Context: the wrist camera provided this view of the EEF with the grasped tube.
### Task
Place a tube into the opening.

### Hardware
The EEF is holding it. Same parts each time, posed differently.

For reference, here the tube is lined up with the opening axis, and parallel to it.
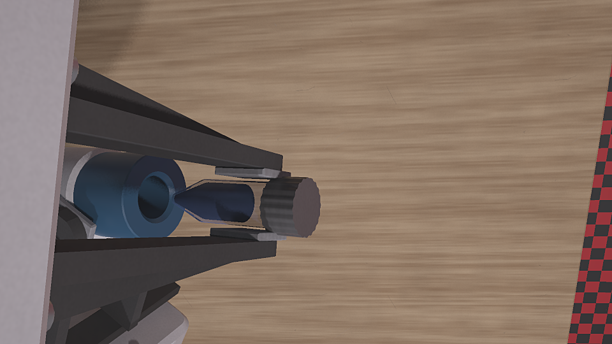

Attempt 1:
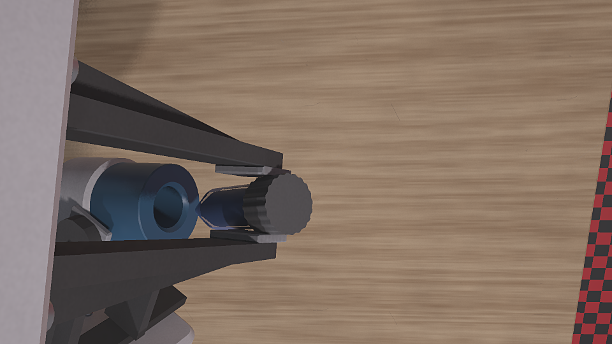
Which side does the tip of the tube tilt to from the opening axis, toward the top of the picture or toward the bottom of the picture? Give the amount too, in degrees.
down, 4°
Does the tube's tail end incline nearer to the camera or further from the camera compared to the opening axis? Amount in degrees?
nearer, 21°
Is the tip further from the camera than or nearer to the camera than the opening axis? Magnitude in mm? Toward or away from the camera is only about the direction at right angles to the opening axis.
further, 5.8 mm
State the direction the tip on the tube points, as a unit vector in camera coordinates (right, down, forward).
[-0.66, 0.09, 0.74]
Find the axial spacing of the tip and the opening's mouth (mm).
6.9 mm

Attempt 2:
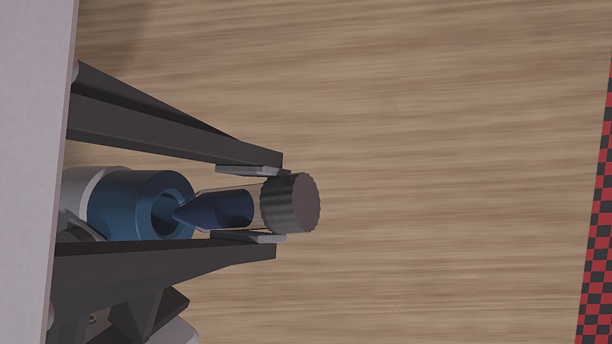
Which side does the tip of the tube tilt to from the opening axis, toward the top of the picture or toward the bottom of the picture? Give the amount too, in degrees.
down, 6°
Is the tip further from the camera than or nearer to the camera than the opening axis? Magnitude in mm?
nearer, 3.6 mm
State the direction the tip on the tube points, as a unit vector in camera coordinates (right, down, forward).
[-0.88, 0.11, 0.46]
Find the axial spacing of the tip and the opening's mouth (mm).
5.6 mm

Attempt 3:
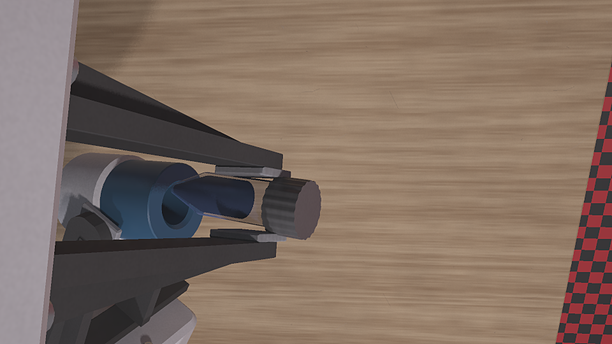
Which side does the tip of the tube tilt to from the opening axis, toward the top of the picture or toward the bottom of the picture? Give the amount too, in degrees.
up, 3°
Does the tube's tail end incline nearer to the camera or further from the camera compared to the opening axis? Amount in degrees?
further, 1°
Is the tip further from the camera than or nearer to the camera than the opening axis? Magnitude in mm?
nearer, 12.5 mm
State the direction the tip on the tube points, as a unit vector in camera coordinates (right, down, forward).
[-0.89, -0.11, 0.44]
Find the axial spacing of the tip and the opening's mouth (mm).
8.1 mm

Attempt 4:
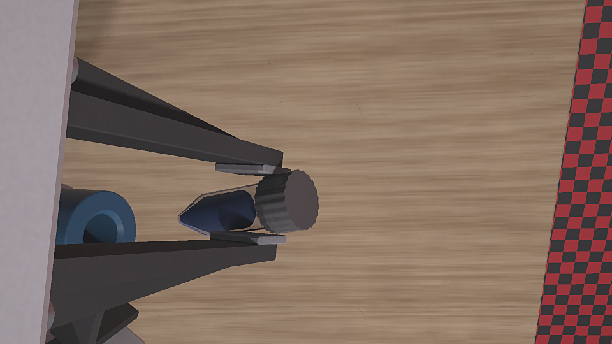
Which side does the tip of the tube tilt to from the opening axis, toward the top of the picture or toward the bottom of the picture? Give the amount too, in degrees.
down, 10°
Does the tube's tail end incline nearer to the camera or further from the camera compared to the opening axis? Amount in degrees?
nearer, 9°
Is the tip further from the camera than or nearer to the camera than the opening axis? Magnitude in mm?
further, 9.7 mm
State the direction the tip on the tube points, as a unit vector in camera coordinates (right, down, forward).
[-0.83, 0.16, 0.54]
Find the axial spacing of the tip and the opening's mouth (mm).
22.2 mm

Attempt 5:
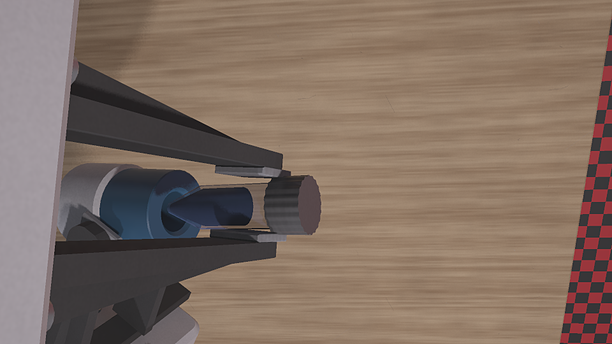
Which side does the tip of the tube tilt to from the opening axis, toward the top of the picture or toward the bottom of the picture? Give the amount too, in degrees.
down, 5°
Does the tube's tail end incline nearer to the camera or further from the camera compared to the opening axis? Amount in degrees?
further, 4°
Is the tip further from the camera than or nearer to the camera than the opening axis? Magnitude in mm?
nearer, 14.9 mm
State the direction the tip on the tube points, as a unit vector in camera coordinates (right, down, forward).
[-0.92, 0.04, 0.39]
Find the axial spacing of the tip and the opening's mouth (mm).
9.7 mm

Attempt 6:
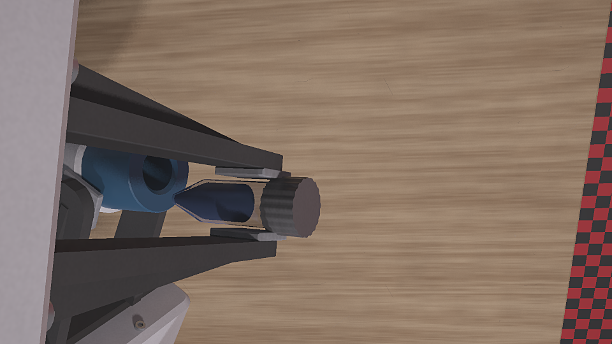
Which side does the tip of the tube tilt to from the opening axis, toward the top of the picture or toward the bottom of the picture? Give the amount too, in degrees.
0°
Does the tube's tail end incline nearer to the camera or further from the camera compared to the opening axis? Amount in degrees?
0°
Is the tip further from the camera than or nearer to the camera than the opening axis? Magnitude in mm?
nearer, 6.7 mm
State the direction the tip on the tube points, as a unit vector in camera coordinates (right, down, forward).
[-0.88, -0.03, 0.47]
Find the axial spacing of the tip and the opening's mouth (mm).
13.1 mm

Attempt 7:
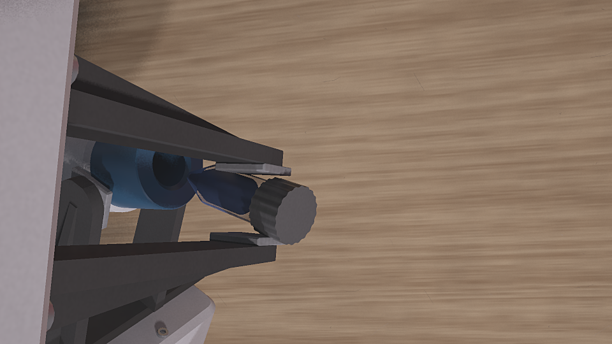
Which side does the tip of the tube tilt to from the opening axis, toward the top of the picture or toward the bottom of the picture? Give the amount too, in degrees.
up, 13°
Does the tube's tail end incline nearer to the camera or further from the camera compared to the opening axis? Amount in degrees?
nearer, 9°
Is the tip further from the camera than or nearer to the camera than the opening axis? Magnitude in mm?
further, 5.4 mm
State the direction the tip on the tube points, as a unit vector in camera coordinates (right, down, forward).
[-0.74, -0.22, 0.63]
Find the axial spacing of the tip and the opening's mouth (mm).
2.7 mm
